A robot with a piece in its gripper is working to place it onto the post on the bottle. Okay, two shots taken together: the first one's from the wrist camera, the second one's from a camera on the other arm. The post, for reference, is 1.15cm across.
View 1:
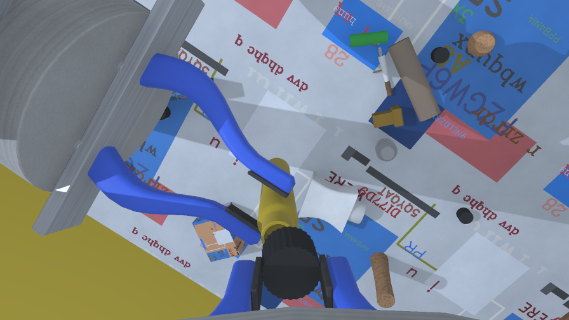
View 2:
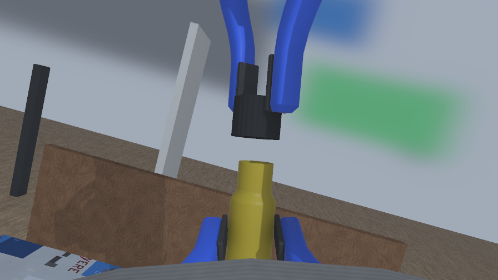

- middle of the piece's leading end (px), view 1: (288, 250)
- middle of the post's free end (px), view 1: (278, 237)
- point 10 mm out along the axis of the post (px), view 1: (278, 251)
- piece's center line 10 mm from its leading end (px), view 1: (290, 267)
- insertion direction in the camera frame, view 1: [-0.03, -0.23, 0.97]
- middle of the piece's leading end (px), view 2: (255, 137)
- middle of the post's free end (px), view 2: (256, 162)
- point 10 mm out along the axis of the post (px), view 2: (258, 131)
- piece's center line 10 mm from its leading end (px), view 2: (257, 108)
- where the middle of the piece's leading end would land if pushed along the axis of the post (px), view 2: (253, 161)
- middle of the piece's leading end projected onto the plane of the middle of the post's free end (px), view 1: (287, 239)
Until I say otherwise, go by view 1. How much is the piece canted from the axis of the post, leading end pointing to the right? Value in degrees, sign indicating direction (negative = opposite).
-2
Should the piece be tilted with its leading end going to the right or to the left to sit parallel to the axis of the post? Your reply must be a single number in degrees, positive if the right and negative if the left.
2
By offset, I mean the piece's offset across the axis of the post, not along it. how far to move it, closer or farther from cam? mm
closer, 1.0 mm
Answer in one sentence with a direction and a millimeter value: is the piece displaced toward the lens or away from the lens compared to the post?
It is displaced 1.0 mm away from the lens.
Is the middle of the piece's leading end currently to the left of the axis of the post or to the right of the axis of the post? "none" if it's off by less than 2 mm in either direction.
right
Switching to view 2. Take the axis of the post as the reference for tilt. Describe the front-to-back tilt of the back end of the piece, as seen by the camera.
Leaning away from the camera
